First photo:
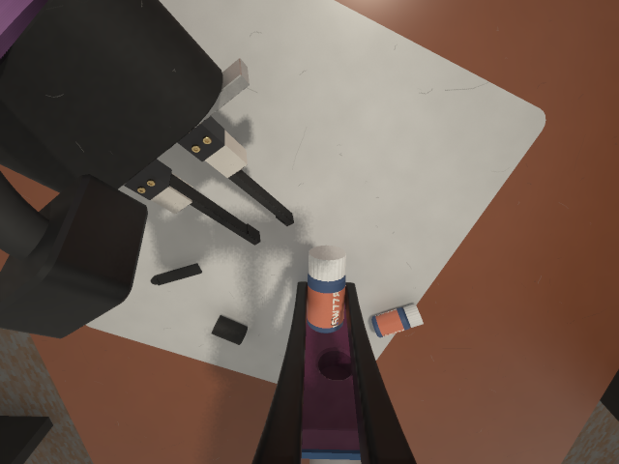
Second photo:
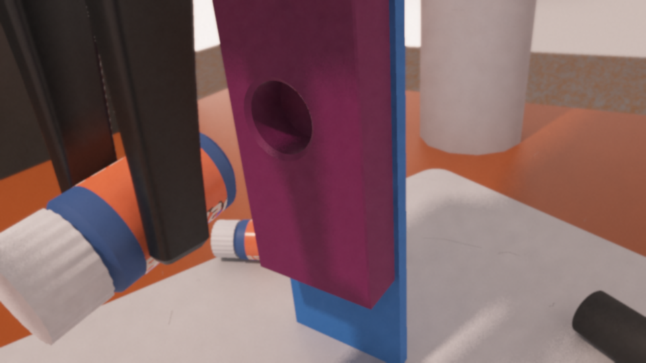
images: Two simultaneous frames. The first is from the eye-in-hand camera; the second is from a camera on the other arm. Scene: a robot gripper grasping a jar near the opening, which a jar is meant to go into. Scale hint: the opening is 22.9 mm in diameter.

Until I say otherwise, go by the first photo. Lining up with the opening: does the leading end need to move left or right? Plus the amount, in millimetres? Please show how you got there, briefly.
Leading end at (325, 323), opening at (336, 363)
Gap along the axis ≈ 34.9 mm
Pushed straight in, it lands at (323, 366)
Its miss has a component of 12.7 px left
Scale that way ≈ 1.58 px/mm
Offset = 12.7 / 1.58 = 8.0 mm
Final answer: 8.0 mm right
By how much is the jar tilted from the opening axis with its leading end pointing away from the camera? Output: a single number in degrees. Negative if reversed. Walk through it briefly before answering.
Leading end at (325, 323)
30 mm back along its center line: (326, 277)
If it were straight, that would be at (326, 281)
The difference has a component of 3.3 px away from the camera
At about 1.05 px/mm, that's 3.3 / 1.05 = 3.1 mm
Its back end leans asin(3.1 / 30) = 6° that way, so its leading end points towards the camera
Final answer: -6
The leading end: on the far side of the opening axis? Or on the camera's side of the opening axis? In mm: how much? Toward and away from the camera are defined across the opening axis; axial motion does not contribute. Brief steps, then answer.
The first photo: leading end at (325, 323), opening at (336, 363)
The second photo: leading end at (206, 164), opening at (277, 120)
Let g be the gap along the axis, d the offset away from the first photo's camera, and s the offset to the right in the first photo
s ≈ -8.1 mm
In the first photo it looks 20.2 mm out along the axis: 0.66 g + 0.75 d + 0.02 s = 20.2
In the second photo it looks 1.4 mm across the axis (down is positive): 0.84 d - 0.54 s = 1.4
Solving: g = 34.9 mm, d = -3.5 mm
Final answer: 3.5 mm to the camera's side
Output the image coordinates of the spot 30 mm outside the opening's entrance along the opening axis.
(338, 327)
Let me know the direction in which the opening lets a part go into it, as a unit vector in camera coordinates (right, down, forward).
[-0.02, 0.91, 0.42]
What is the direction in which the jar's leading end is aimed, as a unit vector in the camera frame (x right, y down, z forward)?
[-0.02, 0.95, 0.32]
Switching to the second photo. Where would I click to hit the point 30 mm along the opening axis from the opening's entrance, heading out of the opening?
(200, 160)
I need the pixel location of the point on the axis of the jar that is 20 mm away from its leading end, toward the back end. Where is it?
(135, 213)
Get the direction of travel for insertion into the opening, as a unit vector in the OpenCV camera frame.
[0.56, -0.43, 0.71]
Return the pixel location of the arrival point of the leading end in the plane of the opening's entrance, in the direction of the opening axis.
(298, 114)
